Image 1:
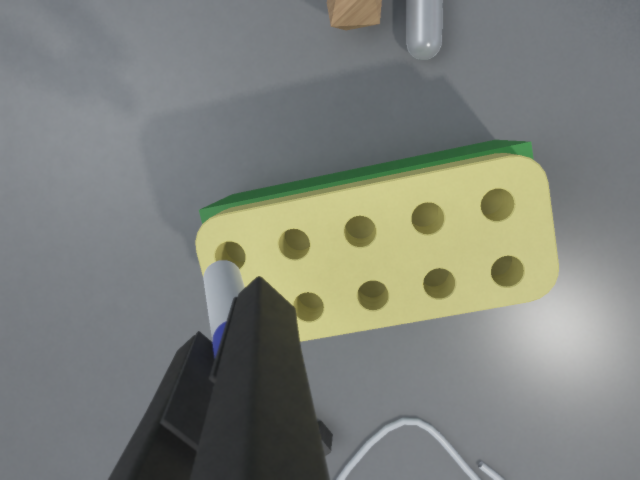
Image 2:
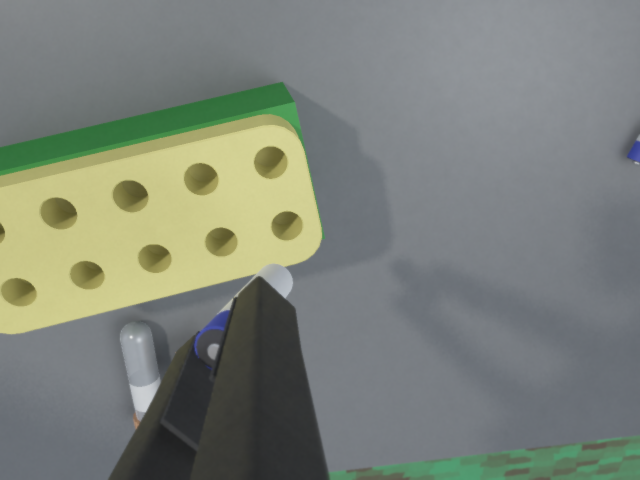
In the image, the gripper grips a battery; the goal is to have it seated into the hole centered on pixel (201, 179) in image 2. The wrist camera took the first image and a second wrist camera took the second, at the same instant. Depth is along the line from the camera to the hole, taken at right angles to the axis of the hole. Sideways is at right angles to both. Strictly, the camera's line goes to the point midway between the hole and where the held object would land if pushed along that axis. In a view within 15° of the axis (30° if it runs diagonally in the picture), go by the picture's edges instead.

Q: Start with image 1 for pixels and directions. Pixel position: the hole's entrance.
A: (308, 307)
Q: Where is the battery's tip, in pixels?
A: (222, 276)
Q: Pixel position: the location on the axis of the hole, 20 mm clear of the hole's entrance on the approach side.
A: (301, 327)
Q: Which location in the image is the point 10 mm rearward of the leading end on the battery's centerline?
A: (225, 291)
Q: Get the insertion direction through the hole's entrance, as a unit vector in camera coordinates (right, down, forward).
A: [0.07, -0.21, 0.98]
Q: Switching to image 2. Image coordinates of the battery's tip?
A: (275, 280)
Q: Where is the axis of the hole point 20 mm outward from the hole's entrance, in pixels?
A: (197, 200)
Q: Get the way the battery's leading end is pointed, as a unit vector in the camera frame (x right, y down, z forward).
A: [0.18, -0.26, 0.95]
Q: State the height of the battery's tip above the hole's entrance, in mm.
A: 34.1
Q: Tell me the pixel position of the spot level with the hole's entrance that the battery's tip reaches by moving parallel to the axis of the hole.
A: (268, 233)
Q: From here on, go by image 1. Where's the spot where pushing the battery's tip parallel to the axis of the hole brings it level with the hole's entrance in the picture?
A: (248, 250)
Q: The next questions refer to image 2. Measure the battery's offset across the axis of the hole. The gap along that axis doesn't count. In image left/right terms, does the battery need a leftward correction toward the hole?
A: Yes
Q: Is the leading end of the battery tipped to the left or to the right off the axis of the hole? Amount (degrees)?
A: 20° right
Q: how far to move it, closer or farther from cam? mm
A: closer, 19.1 mm
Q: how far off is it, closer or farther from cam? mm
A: farther, 19.1 mm
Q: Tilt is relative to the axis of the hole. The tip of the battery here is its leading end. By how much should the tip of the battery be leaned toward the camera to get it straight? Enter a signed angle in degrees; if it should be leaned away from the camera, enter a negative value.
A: 8°
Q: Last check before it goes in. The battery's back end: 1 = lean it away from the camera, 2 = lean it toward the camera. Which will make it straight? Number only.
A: 1
